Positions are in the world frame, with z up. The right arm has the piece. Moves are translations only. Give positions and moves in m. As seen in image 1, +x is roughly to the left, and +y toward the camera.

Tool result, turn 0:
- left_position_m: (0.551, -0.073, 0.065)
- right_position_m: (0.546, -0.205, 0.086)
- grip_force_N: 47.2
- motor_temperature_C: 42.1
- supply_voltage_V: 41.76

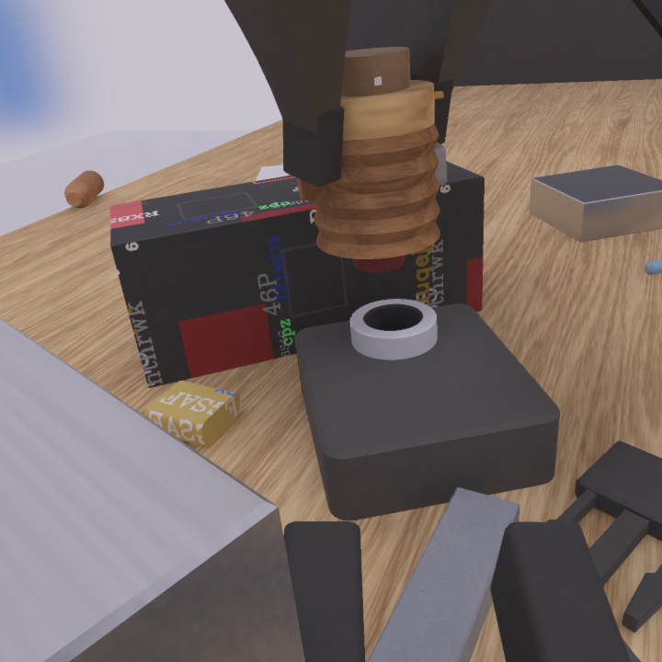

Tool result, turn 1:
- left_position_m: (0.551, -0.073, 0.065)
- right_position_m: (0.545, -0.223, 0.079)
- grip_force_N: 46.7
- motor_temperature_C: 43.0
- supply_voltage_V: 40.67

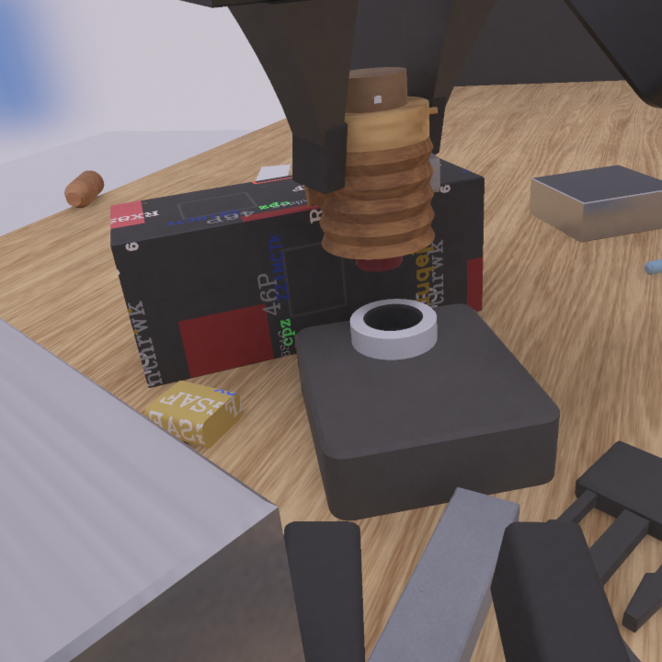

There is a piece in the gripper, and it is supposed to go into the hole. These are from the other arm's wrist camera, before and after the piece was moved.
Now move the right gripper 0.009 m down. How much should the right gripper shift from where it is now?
(0.000, 0.000, -0.009)
